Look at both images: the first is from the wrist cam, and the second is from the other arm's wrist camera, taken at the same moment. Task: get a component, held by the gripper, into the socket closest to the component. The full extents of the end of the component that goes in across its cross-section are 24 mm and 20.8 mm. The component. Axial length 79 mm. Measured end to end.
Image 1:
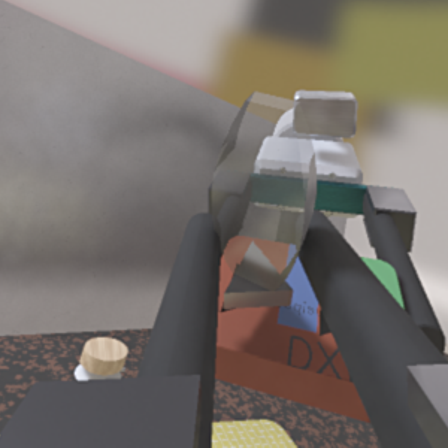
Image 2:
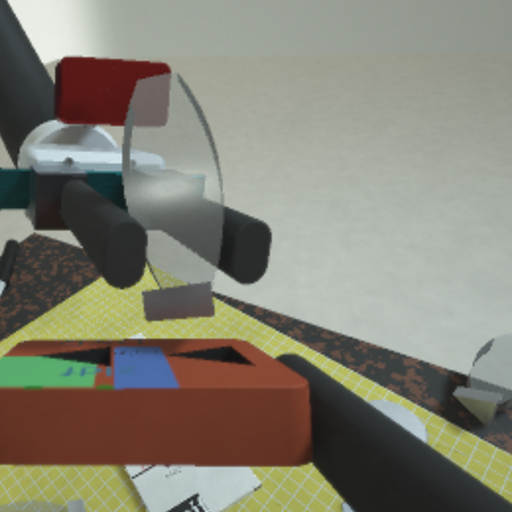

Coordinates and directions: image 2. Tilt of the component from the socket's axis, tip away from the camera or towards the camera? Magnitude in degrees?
6.9° towards
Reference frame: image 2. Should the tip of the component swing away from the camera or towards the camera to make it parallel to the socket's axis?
away
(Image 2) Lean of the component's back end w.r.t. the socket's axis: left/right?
left
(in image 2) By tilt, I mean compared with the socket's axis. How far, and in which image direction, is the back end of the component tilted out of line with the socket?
6.1° to the left
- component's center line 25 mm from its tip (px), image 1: (259, 241)
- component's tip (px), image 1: (255, 289)
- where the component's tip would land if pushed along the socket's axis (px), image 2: (192, 349)
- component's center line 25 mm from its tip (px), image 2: (179, 235)
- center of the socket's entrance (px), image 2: (215, 354)
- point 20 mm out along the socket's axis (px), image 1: (246, 248)
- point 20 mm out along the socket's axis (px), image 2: (212, 282)
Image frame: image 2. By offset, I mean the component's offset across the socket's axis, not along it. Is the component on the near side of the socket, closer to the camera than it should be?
No
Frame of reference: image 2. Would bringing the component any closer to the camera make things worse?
No
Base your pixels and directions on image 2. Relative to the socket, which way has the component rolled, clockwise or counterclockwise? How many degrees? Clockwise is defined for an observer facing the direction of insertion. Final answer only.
11.1° clockwise
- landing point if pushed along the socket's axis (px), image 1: (254, 308)
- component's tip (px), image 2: (191, 317)
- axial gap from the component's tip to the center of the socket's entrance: 9 mm
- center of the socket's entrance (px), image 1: (246, 289)
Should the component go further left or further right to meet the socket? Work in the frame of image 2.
right
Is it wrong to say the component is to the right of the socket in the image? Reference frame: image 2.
Yes
